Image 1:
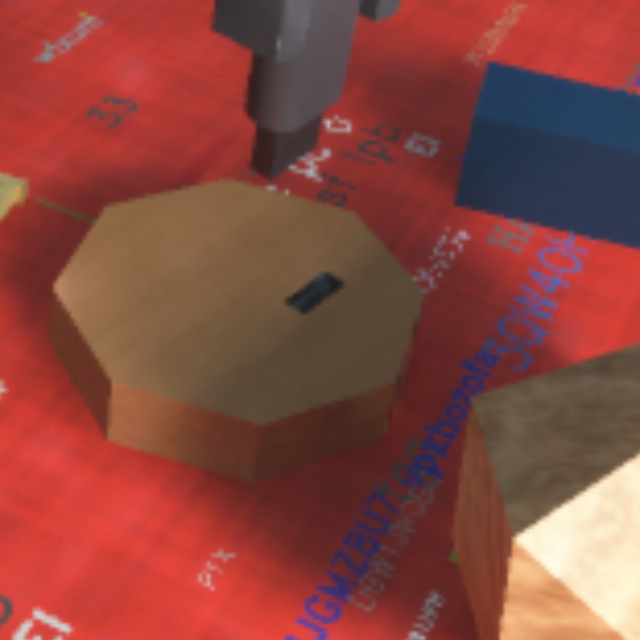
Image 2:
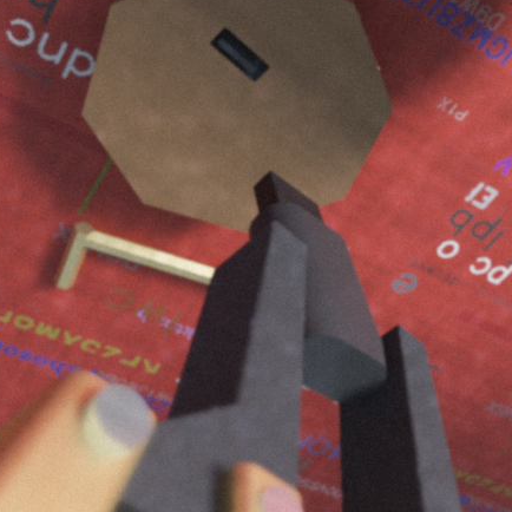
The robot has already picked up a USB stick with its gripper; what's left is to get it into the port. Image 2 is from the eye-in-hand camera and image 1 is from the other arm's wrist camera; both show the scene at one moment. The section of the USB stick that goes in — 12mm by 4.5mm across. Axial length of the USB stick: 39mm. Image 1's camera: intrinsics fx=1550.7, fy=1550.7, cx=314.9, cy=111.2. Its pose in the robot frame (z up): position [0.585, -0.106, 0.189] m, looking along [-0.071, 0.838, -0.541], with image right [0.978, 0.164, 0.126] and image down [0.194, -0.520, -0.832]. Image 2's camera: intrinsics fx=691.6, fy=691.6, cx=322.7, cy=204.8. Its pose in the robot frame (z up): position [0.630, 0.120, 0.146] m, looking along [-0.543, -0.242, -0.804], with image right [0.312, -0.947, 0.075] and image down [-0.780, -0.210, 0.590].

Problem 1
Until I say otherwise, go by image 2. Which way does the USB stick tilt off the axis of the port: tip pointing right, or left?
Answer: Left

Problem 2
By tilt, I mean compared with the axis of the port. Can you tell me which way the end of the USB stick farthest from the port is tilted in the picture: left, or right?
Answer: Right

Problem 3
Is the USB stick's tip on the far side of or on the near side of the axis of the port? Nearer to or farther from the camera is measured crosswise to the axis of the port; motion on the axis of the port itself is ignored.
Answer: Far side

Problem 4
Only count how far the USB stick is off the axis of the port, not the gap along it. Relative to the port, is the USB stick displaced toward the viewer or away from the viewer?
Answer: Away from the viewer

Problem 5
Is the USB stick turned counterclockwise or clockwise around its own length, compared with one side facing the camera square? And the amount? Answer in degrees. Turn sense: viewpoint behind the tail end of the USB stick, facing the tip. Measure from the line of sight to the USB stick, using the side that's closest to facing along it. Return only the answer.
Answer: Counterclockwise, 33 degrees

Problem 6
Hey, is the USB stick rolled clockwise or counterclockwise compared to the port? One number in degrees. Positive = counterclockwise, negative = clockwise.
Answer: 0
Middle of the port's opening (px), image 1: (315, 292)
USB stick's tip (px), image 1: (283, 158)
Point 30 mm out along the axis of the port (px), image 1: (337, 154)
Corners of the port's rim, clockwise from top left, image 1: (282, 302), (325, 270), (347, 283), (305, 315)
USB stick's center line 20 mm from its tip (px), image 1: (300, 61)
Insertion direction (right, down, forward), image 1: [-0.13, 0.83, 0.54]
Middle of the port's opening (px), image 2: (240, 55)
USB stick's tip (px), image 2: (286, 195)
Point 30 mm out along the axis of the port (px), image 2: (236, 129)
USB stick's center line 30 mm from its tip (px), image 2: (321, 319)
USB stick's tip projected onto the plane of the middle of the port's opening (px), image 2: (281, 101)
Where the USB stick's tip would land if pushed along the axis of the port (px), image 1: (260, 322)

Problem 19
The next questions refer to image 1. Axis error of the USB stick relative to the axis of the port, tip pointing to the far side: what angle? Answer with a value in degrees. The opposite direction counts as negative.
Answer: 7
